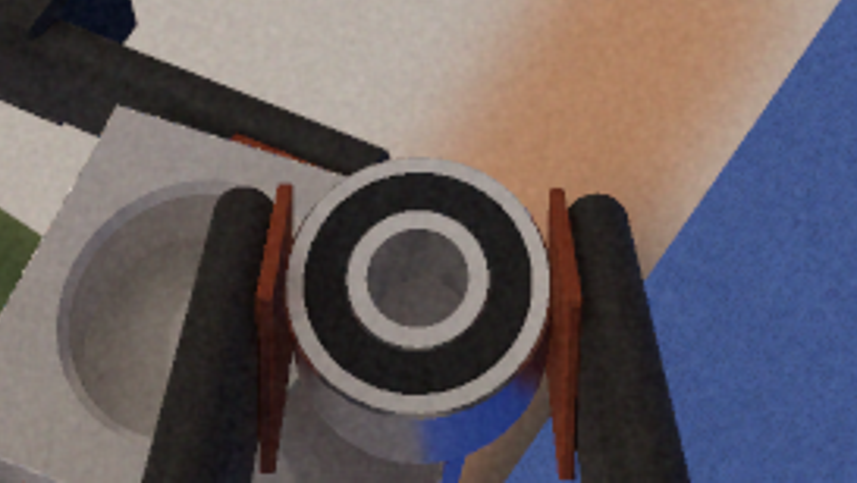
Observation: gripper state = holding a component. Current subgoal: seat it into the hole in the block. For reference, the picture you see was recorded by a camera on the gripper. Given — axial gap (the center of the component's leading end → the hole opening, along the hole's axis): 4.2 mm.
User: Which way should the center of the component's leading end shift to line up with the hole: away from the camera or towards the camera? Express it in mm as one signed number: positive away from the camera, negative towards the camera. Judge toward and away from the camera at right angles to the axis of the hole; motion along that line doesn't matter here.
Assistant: 6.6
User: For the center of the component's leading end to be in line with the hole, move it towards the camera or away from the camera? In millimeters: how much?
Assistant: 6.6 mm away
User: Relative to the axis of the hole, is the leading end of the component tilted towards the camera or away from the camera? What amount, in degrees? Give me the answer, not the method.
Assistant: 1° towards
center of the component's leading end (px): x=420, y=326
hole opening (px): x=194, y=304
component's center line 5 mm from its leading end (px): x=418, y=296
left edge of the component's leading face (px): x=292, y=348
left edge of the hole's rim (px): x=67, y=323
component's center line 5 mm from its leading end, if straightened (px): x=421, y=296
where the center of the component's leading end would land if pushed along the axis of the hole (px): x=420, y=349
